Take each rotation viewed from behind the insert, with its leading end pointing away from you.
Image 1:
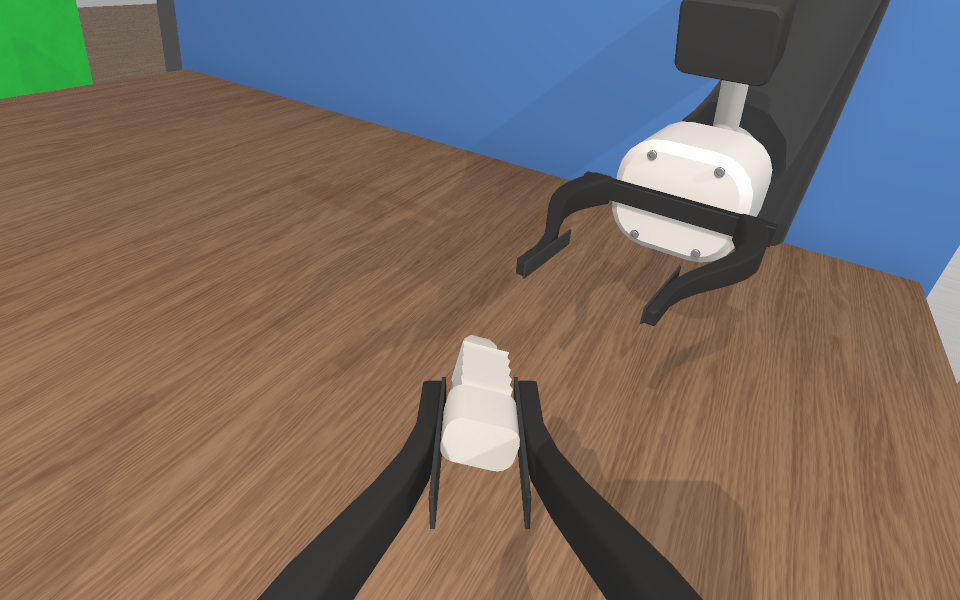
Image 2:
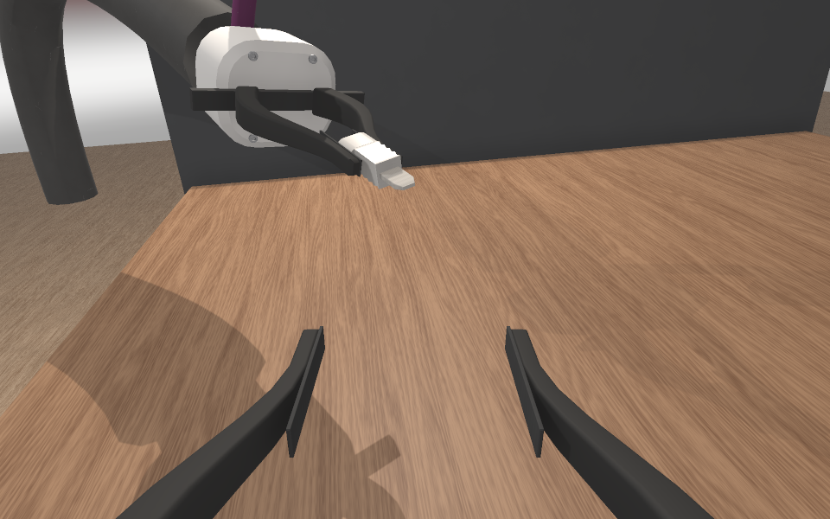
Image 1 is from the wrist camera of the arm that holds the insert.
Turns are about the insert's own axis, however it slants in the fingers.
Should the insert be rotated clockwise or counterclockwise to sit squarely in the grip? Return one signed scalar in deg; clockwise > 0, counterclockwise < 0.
-15.8
